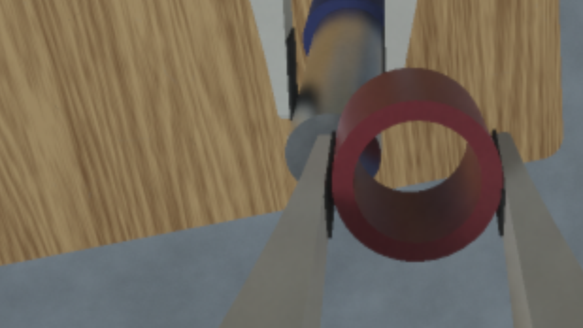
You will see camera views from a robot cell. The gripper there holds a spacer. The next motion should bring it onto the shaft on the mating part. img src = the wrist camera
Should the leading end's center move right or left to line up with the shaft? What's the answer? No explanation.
Left
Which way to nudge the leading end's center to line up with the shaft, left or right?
Left
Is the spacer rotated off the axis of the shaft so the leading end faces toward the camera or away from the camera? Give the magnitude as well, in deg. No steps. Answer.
12° away
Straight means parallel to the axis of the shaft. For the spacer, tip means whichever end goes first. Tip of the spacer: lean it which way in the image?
Right
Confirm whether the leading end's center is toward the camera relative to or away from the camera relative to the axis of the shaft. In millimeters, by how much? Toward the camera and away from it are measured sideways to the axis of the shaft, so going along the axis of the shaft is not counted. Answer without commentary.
7 mm toward
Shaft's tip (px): (333, 155)
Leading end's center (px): (411, 138)
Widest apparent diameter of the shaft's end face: 96 px
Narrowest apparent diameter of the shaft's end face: 82 px
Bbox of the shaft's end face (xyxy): [285, 113, 380, 195]
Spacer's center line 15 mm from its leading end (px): (415, 169)
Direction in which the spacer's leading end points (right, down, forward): [-0.05, -0.20, 0.98]
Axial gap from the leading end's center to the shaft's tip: 3 mm
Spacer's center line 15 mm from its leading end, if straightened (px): (411, 187)
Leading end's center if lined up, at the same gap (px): (331, 165)
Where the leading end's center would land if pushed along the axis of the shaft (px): (411, 129)
